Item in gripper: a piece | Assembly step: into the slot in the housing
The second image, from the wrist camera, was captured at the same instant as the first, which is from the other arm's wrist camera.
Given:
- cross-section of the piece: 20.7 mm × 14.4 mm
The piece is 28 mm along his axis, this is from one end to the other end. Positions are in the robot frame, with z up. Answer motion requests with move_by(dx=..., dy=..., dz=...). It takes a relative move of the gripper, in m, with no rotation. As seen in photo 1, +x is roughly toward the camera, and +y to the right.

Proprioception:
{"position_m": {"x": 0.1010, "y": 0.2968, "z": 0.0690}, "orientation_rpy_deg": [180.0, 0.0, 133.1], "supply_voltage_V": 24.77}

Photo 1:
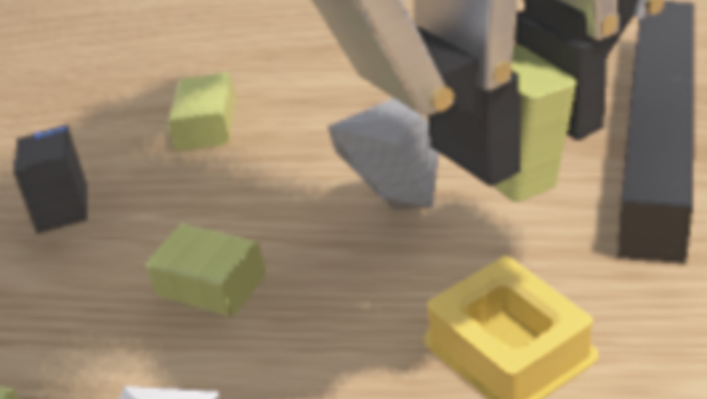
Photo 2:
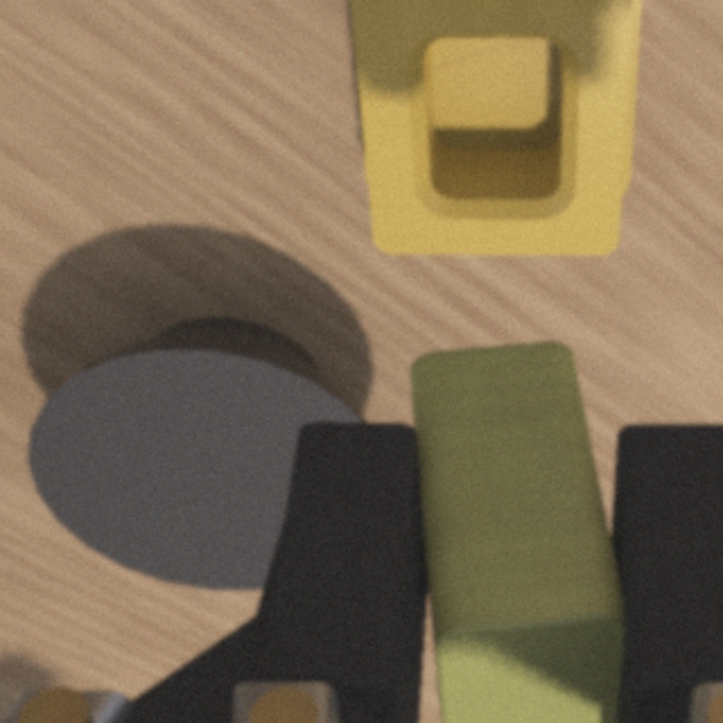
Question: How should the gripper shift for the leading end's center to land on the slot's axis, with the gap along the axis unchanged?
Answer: move_by(dx=0.0000, dy=-0.0011, dz=0.0000)
